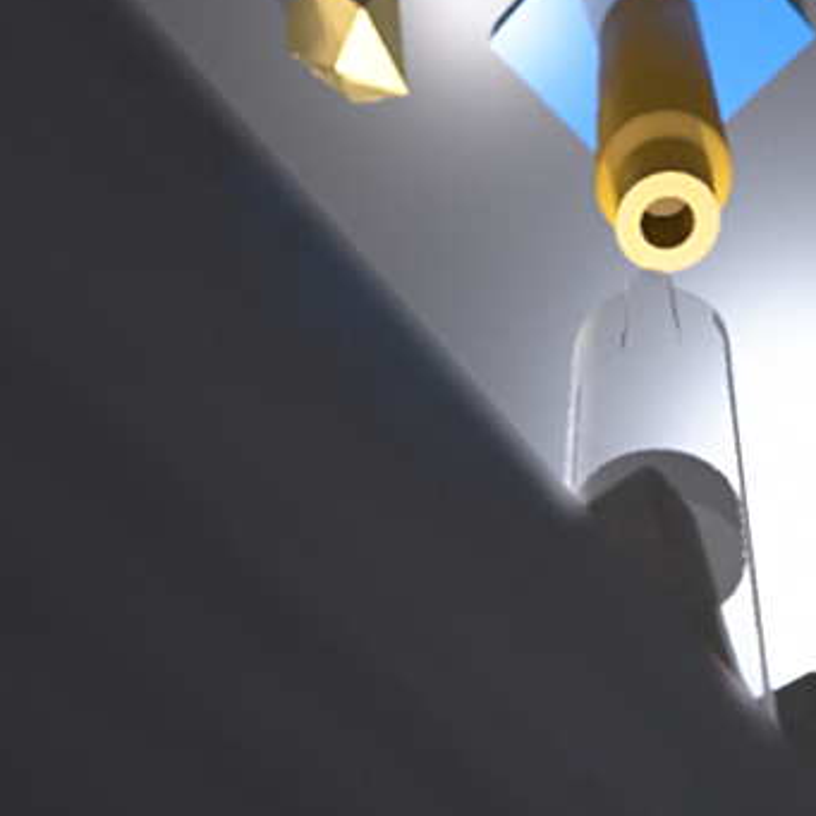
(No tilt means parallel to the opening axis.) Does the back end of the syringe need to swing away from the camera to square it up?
No
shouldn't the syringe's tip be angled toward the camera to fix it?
no
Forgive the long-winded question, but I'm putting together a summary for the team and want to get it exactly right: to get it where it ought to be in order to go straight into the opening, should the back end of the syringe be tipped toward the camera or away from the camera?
Toward
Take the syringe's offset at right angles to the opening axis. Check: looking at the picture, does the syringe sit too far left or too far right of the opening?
Too far left
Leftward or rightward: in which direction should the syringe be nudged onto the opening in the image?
Rightward
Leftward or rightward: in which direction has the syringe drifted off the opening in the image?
Leftward
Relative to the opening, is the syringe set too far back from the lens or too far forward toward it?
Too far forward toward the lens, 2 mm.
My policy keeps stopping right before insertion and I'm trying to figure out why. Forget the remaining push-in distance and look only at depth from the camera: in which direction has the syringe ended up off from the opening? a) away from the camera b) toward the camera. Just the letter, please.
b
